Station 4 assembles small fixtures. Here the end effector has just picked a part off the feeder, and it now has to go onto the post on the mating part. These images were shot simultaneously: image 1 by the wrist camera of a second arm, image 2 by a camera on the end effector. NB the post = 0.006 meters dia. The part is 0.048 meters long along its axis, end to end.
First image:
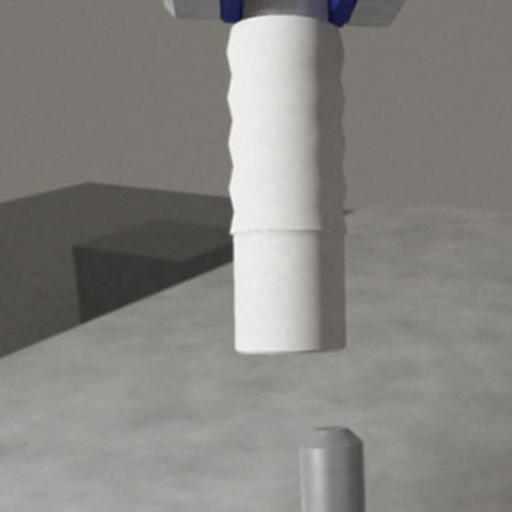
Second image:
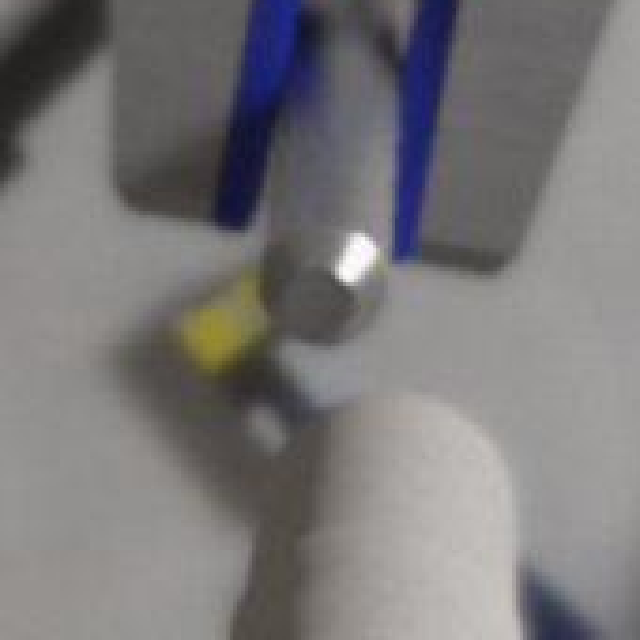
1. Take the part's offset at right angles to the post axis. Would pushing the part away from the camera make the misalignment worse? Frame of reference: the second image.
Yes
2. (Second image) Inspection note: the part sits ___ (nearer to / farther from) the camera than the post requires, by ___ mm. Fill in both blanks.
Farther from, 6 mm
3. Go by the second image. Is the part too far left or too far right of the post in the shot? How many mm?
Right, 4 mm
